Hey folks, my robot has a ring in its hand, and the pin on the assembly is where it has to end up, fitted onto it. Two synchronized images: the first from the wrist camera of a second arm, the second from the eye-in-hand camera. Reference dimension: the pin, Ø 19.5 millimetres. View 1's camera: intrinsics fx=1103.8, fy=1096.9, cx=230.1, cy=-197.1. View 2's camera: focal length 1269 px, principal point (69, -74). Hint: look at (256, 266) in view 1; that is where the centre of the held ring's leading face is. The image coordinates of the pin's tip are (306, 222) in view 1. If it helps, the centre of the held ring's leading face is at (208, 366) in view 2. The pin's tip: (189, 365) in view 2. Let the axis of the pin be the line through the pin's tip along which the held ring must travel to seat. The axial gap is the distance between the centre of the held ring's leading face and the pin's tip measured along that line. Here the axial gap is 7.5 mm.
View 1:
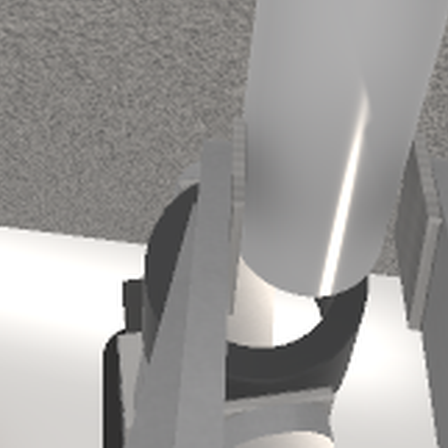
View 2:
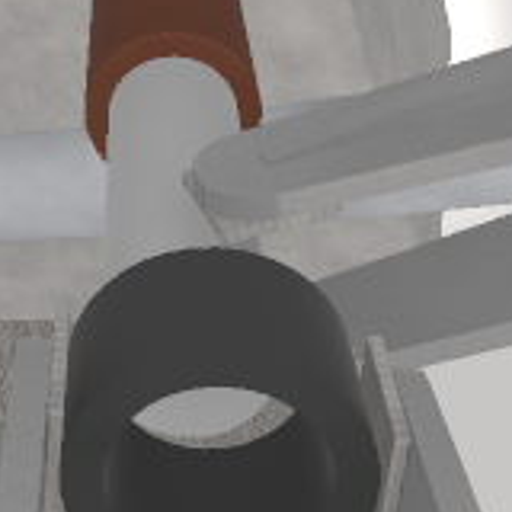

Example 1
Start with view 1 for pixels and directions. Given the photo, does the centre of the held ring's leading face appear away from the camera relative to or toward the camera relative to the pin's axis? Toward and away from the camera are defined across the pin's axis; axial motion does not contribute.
toward

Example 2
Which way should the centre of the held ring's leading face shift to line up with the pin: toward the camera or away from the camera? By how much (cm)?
away, 0.3 cm

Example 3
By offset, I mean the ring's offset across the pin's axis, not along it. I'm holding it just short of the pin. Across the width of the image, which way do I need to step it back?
To the right.

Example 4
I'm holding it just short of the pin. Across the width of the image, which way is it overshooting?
To the left.
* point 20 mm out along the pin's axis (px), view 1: (290, 302)
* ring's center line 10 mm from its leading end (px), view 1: (250, 305)
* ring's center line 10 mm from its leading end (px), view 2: (214, 437)
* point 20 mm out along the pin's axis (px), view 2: (199, 505)
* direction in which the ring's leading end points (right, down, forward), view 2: [0.04, -0.34, 0.94]
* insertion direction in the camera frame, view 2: [0.04, -0.34, 0.94]
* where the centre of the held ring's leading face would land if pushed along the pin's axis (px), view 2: (204, 320)
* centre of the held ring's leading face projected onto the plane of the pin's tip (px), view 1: (261, 235)
